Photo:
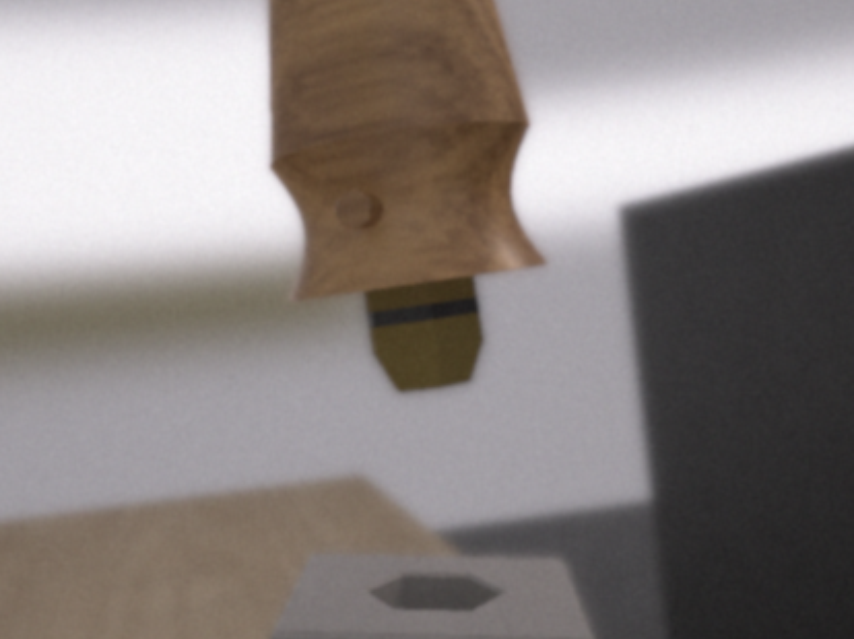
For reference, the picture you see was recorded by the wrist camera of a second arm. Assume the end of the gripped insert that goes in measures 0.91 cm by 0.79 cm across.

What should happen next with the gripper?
Swing the gripped insert's tail end 8 degrees right, pivoting on its tip. Turn it 19 degrees counterclockwise, as seen from its tail end. Shift the gripped insert 2.1 mm toward the camera. Then slide it straight in.
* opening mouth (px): [433, 590]
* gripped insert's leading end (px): [432, 386]
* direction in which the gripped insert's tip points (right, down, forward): [0.14, 0.99, -0.07]
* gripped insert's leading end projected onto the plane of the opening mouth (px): [433, 581]
